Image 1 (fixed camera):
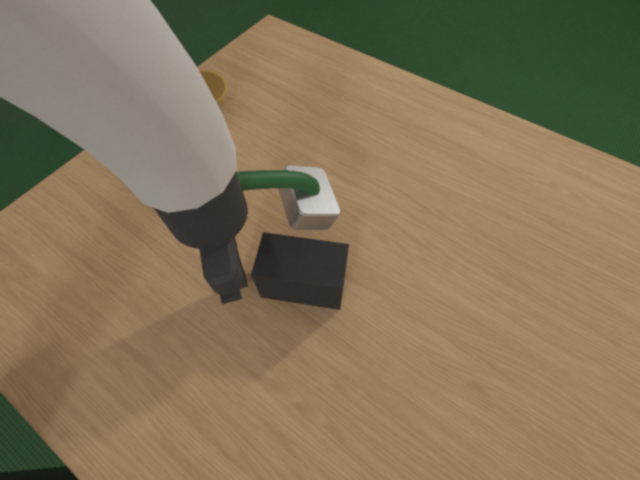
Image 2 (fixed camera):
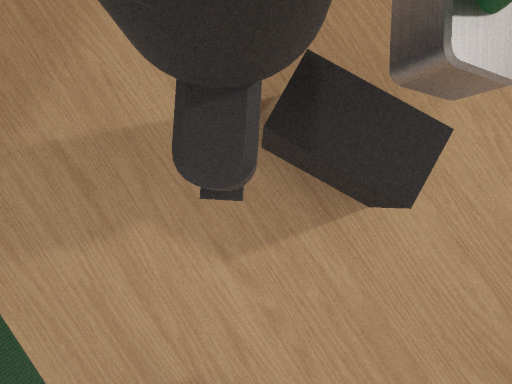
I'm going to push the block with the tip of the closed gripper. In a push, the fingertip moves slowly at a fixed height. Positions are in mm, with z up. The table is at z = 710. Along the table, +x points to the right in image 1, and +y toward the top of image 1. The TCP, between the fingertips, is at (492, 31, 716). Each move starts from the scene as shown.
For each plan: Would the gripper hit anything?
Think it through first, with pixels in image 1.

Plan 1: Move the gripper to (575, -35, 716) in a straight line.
Path of the gripper's tip: (243, 282) to (321, 344)
Height above the table: 6 mm to 6 mm
After 12 mm, a finger hits the block at (250, 274).
Answer: Yes

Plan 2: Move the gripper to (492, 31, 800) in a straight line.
Path of the gripper's tip: (243, 282) to (224, 244)
Height above the table: 6 mm to 90 mm
Nothing is in the way.
Answer: No

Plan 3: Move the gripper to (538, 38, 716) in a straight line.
Path of the gripper's tip: (243, 282) to (286, 276)
Height above the table: 6 mm to 6 mm
After 7 mm, a finger hits the block at (250, 274).
Answer: Yes

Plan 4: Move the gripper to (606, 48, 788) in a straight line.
Path of the gripper's tip: (243, 282) to (354, 233)
Height above the table: 6 mm to 78 mm
After 9 mm, a finger hits the block at (250, 274).
Answer: Yes
